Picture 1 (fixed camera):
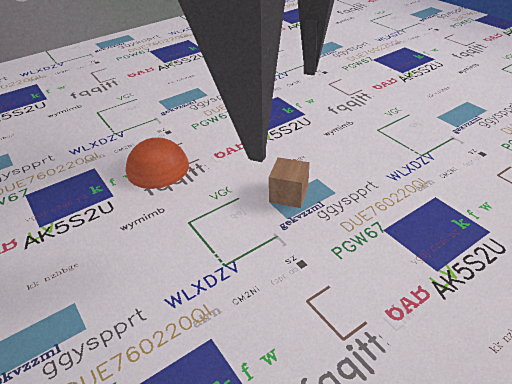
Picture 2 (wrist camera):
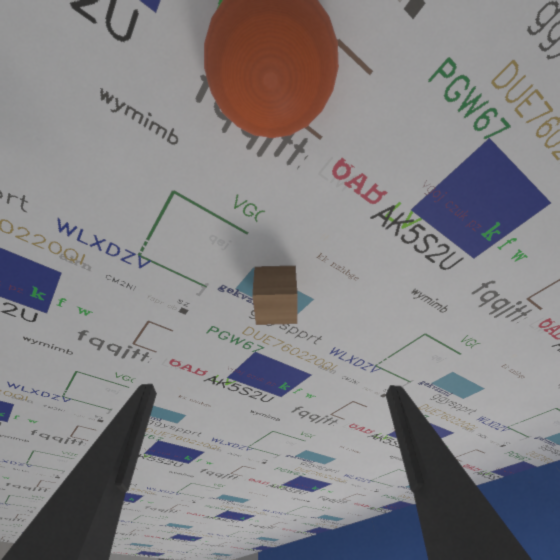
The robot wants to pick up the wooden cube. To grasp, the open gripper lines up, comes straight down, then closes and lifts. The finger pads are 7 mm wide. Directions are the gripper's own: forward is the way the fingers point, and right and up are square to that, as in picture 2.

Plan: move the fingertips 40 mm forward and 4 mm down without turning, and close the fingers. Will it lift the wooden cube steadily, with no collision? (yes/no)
no
